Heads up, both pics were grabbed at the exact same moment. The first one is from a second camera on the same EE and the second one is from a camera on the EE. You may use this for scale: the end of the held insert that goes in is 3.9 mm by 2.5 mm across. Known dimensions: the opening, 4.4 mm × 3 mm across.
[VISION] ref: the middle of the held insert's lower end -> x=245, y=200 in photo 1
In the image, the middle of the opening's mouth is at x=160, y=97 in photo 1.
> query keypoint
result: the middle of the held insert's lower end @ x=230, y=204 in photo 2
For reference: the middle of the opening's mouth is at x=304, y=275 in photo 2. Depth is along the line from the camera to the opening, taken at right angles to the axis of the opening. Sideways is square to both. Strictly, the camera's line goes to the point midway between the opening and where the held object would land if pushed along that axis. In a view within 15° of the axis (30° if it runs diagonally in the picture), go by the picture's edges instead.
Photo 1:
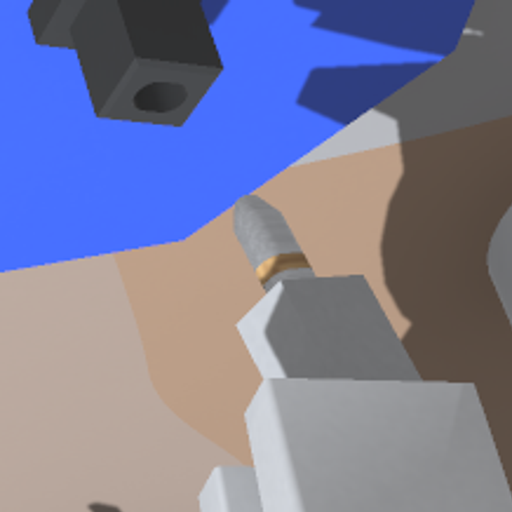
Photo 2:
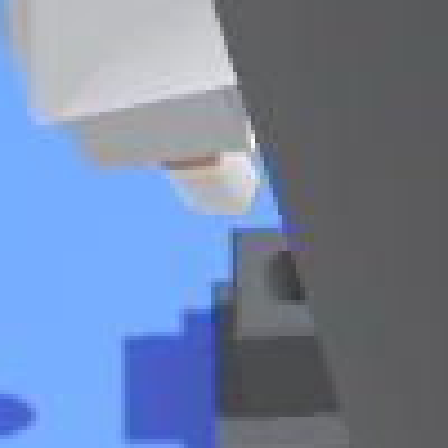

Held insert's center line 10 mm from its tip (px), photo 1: x=306, y=312
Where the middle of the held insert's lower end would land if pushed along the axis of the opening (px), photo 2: x=254, y=314
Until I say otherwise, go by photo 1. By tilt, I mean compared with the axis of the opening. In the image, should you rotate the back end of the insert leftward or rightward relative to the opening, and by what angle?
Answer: Leftward, 7.5°
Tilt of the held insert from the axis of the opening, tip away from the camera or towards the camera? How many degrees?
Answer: 8.0° towards
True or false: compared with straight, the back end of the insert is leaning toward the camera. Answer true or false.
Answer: false
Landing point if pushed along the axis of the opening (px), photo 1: x=204, y=81
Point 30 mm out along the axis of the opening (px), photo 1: x=269, y=427
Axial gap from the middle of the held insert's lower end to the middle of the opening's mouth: 11.6 mm
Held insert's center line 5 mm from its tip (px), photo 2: x=199, y=152
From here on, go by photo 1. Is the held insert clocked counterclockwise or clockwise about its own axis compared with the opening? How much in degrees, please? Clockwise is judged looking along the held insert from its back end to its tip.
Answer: 2.9° clockwise
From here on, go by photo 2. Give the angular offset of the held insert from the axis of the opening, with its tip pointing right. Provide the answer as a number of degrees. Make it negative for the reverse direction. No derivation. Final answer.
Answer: 10.7
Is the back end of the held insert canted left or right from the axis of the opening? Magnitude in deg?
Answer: 10.7° left
